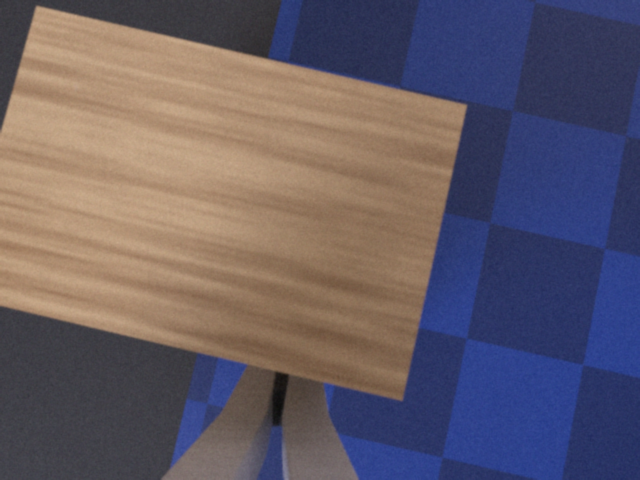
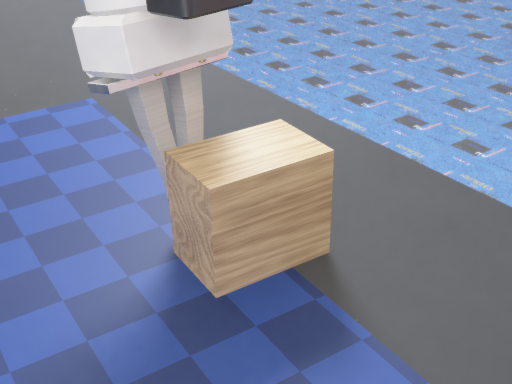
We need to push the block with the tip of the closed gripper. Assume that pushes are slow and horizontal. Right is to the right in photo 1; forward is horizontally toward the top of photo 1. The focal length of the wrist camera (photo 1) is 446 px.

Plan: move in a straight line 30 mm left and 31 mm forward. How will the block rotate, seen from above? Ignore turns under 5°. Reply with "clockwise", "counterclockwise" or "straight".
clockwise
